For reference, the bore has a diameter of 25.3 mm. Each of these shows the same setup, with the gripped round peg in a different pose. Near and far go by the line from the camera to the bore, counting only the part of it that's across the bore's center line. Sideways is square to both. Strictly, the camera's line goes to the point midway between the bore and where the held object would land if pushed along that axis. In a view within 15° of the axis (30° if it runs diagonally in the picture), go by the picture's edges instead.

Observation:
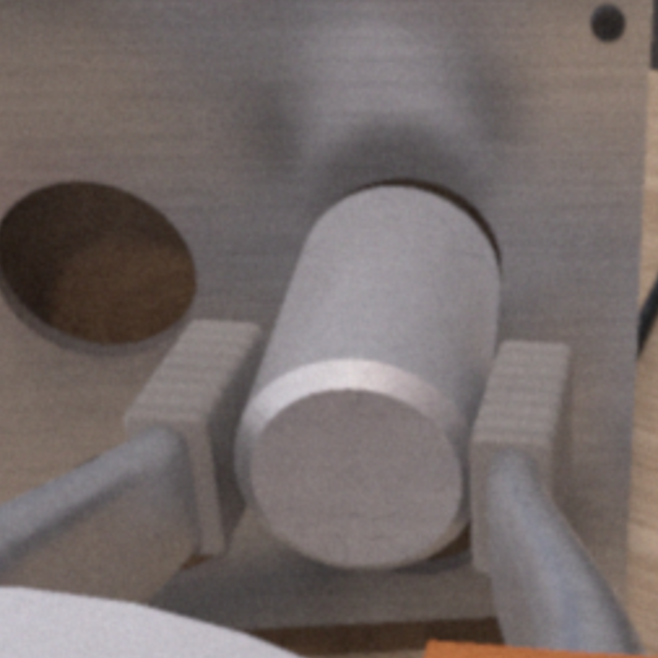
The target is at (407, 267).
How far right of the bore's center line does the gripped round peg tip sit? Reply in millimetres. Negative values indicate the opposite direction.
-0.6
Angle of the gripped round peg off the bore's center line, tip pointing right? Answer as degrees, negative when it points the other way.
5
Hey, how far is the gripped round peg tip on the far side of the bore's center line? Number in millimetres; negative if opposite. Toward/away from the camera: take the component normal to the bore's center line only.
-3.7
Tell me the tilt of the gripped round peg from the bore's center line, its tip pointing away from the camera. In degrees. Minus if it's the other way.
3
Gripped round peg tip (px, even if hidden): (402, 275)
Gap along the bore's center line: 9.6 mm

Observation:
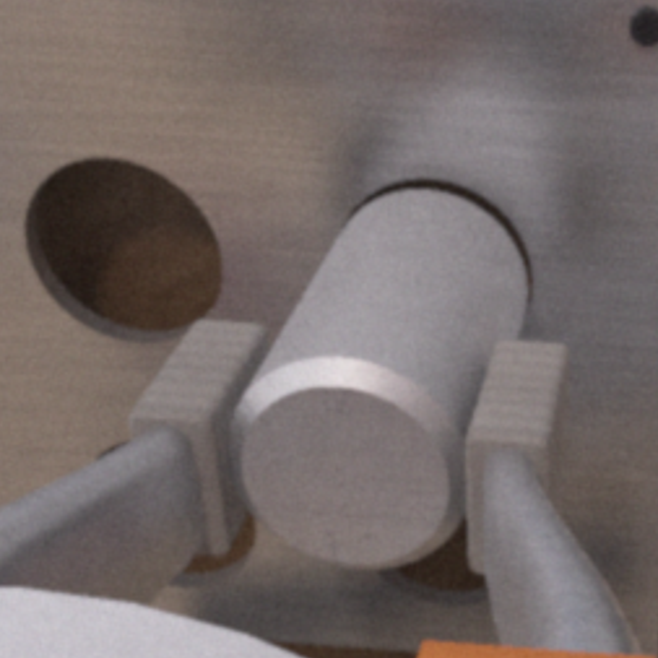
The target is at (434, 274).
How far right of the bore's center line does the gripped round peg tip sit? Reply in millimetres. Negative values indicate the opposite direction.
0.0
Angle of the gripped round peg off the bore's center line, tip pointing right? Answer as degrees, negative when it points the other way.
0
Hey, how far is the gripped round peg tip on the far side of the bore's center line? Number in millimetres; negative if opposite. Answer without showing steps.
0.0
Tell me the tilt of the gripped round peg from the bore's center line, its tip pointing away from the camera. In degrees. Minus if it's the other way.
0
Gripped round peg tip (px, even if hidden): (432, 278)
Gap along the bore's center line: 1.2 mm

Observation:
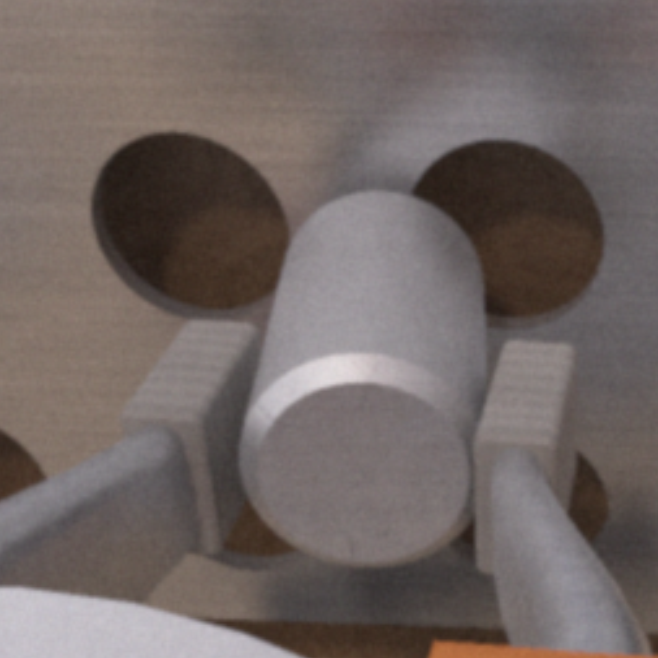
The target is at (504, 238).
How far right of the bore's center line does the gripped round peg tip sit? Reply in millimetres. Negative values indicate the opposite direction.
-11.5
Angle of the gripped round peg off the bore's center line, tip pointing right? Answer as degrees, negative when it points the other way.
-8
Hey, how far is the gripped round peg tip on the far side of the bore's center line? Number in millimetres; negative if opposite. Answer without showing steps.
11.4
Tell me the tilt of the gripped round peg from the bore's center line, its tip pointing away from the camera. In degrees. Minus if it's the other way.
5
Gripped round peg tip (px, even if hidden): (384, 280)
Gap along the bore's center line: 1.8 mm

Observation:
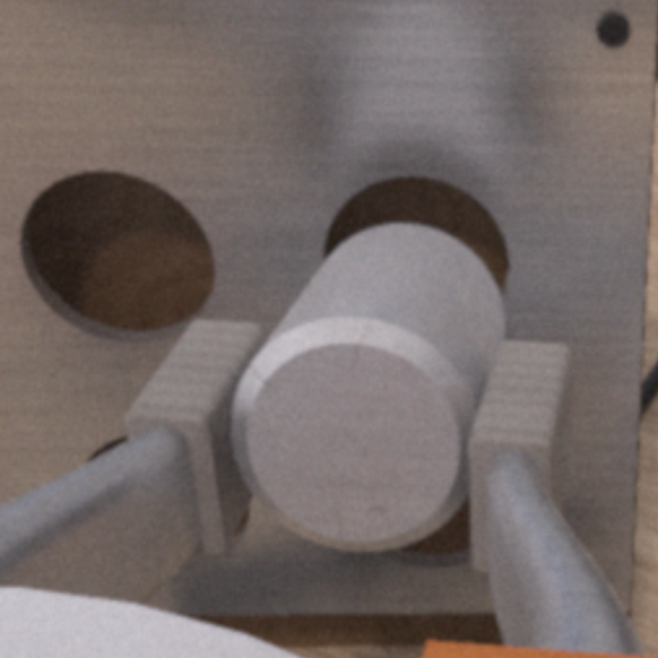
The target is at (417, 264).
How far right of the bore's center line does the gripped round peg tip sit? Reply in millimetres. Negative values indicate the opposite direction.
-0.2
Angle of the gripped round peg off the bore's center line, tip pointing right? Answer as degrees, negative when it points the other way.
4
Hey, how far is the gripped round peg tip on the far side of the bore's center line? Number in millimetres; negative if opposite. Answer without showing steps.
0.0
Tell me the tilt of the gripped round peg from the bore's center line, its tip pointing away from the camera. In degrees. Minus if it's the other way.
12
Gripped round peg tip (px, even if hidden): (409, 317)
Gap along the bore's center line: 15.7 mm

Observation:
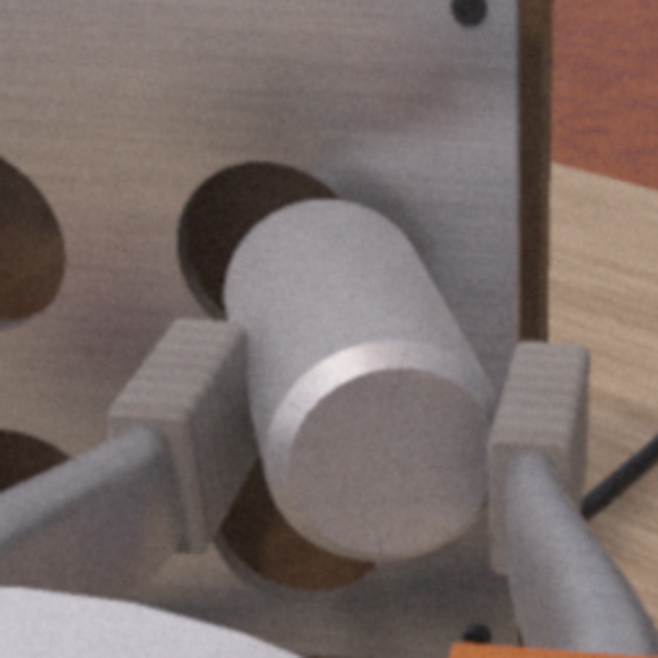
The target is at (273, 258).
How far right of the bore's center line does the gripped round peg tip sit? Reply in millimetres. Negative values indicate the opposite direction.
7.9
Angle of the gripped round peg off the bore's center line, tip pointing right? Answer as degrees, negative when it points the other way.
-22
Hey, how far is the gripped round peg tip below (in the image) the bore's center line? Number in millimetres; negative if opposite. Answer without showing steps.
2.2
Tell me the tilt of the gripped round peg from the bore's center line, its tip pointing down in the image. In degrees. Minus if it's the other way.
-2
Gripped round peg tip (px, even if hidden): (325, 291)
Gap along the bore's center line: 5.8 mm

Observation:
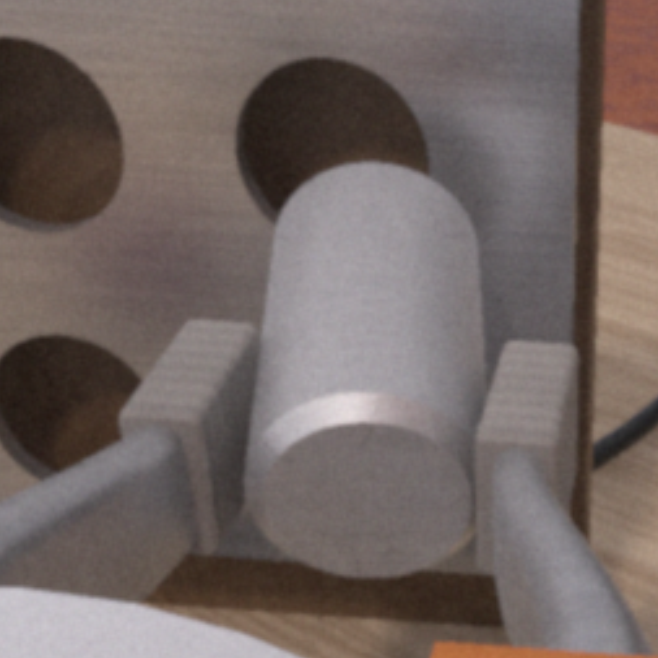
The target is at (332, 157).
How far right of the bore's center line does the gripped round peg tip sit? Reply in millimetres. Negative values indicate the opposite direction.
7.8
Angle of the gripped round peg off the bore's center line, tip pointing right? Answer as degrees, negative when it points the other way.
-9
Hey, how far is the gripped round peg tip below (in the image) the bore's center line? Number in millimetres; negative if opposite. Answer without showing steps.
7.5
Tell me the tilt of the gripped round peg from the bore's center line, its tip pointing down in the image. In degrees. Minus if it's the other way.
-13
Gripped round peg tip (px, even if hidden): (377, 245)
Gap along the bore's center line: 12.2 mm

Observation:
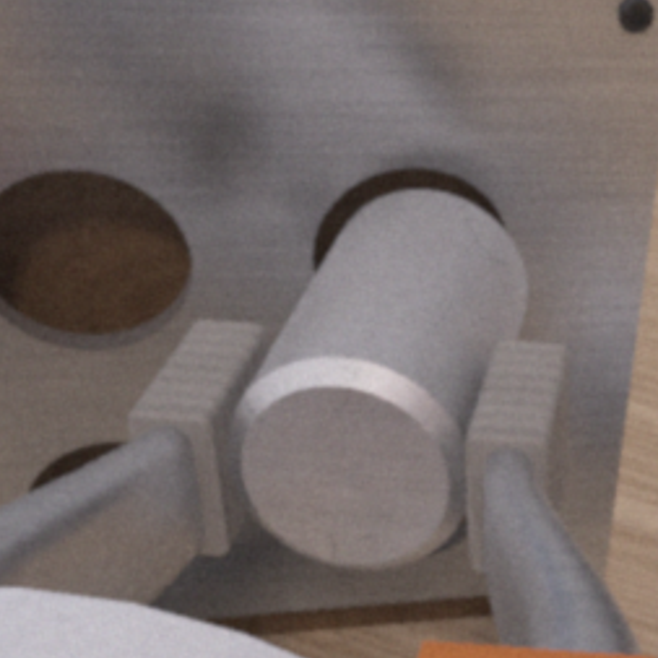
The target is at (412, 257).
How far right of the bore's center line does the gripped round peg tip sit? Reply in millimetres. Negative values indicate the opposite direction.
1.8
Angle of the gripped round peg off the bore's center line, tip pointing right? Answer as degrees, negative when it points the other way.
16
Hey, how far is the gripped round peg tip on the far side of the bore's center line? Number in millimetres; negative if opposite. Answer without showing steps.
0.5
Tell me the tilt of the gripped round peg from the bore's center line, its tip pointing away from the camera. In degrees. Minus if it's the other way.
11
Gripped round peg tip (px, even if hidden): (432, 278)
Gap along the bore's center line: 5.1 mm
